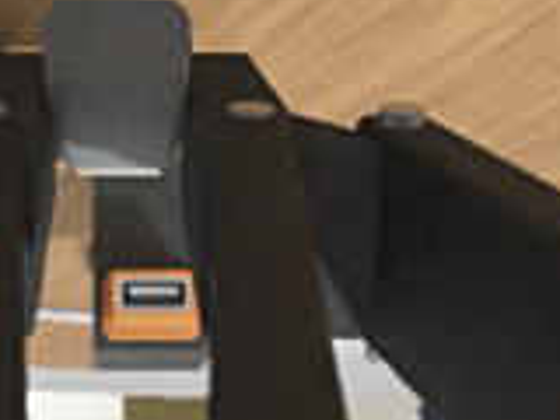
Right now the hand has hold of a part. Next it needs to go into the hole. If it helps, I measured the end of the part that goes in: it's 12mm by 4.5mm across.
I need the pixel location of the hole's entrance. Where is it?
(153, 294)
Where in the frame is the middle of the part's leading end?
(118, 160)
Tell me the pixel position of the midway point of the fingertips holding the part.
(117, 125)
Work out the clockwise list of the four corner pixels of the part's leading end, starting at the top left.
(77, 146), (158, 146), (159, 175), (77, 175)
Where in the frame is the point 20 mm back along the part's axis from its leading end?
(117, 118)
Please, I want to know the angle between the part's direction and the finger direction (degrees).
34
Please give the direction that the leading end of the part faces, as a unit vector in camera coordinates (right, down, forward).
[0.00, 0.32, 0.95]
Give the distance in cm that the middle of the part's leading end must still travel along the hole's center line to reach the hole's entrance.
Hard to tell from nearly end-on: about 6.70 to 9.30 cm. A look from the side would settle it.
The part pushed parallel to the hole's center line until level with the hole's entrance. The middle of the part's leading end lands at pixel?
(118, 258)
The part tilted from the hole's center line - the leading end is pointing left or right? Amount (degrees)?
0 deg
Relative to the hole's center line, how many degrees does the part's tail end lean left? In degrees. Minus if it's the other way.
0
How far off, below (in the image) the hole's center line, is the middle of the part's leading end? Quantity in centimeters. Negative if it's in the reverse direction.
-0.71
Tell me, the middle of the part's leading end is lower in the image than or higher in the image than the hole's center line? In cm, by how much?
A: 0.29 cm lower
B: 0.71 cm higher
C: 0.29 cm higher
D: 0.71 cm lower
B
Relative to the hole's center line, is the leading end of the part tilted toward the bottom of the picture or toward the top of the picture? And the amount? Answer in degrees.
0 deg
